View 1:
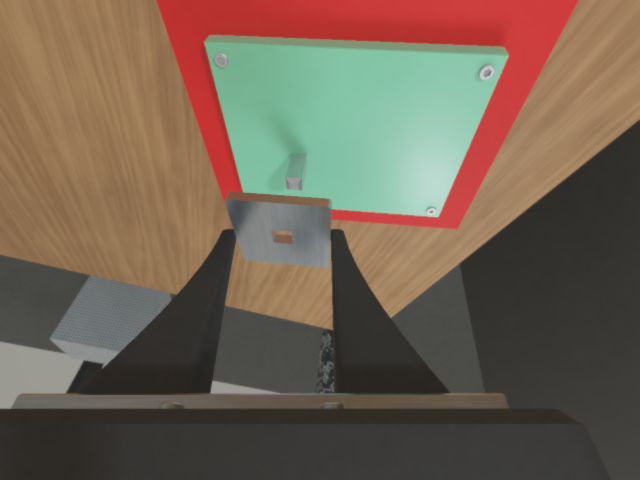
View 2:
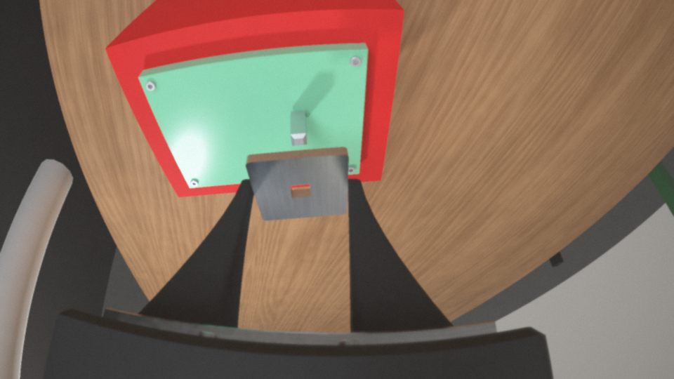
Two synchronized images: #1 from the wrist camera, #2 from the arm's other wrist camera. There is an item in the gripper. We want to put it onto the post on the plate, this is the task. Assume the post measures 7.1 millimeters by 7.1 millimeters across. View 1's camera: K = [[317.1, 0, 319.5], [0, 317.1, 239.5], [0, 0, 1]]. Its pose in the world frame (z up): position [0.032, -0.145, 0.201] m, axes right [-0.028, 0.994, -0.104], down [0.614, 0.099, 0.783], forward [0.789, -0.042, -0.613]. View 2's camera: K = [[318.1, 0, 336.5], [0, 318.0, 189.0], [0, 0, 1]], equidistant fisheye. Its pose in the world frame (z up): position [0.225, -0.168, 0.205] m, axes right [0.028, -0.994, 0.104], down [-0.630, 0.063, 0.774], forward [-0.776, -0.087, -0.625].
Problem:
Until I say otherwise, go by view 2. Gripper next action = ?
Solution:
It's lined up and straight, so guide it straight on.
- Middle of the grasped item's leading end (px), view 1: (284, 228)
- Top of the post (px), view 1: (293, 186)
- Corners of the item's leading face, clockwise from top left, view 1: (227, 190), (332, 198), (329, 259), (246, 252)
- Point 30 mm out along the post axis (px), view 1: (281, 240)
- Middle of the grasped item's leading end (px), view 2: (300, 183)
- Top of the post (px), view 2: (299, 141)
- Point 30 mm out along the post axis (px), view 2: (300, 194)
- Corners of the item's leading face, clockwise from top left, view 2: (245, 154), (347, 145), (345, 206), (263, 212)
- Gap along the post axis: 24 mm
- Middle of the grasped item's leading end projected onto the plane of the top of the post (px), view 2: (299, 141)
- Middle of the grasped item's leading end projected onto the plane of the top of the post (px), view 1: (293, 186)
